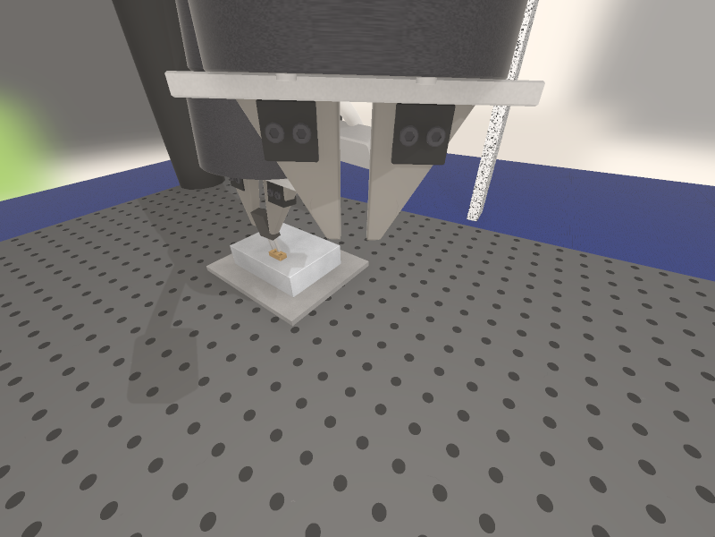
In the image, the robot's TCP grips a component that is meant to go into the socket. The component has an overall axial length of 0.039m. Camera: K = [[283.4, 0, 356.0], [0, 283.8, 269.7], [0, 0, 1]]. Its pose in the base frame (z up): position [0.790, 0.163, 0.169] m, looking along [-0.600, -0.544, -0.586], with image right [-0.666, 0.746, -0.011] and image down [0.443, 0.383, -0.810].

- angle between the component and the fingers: 16.0 degrees
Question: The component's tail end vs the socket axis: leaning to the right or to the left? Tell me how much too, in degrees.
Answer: left, 8.9 degrees
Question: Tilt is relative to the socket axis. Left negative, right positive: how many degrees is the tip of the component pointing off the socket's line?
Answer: 8.9°
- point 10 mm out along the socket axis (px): (275, 243)
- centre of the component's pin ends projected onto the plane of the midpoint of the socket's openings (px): (277, 252)
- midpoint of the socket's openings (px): (277, 252)
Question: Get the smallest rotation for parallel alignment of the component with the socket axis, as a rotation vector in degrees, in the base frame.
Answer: [-3, -9, 0]
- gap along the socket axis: 3.3 mm
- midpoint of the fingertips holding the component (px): (265, 228)
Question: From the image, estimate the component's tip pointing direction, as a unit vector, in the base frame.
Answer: [-0.15, 0.05, -0.99]
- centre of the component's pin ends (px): (276, 249)
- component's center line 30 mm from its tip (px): (264, 221)
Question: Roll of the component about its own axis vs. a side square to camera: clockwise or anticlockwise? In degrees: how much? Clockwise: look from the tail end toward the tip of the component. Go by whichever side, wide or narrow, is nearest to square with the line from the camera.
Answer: Can't tell exactly from this view: probably between 11.0 degrees anticlockwise and 51.0 degrees anticlockwise. A closer look or another angle would help.
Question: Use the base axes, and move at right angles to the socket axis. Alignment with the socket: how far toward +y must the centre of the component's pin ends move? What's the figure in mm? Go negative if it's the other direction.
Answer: 0.0
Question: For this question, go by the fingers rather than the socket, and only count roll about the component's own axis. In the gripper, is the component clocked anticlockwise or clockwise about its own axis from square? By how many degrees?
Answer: Unclear from this view: somewhere between 8.0 degrees clockwise and 32.0 degrees anticlockwise. I'd look again from closer, or from another side.
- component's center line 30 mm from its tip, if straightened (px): (270, 219)
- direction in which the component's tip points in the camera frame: [0.15, 0.75, 0.64]
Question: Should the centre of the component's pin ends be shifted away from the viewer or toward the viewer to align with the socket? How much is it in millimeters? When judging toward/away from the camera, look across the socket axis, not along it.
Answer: away, 0.2 mm
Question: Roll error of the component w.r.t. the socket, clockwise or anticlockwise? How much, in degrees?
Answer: Unclear from this view: somewhere between 26.0 degrees clockwise and 14.0 degrees anticlockwise. A closer look or another angle would help.
